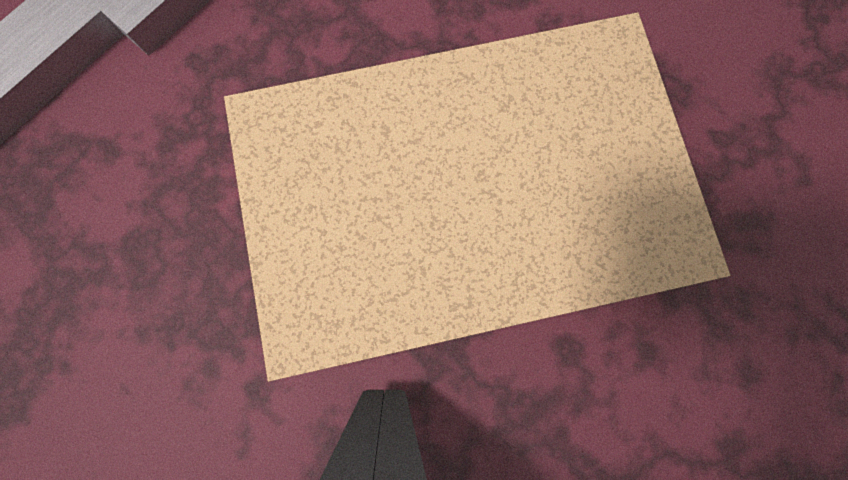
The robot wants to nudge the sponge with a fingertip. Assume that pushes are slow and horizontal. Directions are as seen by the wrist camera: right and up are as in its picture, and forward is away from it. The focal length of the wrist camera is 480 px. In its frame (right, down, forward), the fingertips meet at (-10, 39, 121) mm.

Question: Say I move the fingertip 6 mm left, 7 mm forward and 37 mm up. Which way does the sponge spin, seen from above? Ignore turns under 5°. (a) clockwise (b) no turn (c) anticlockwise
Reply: a
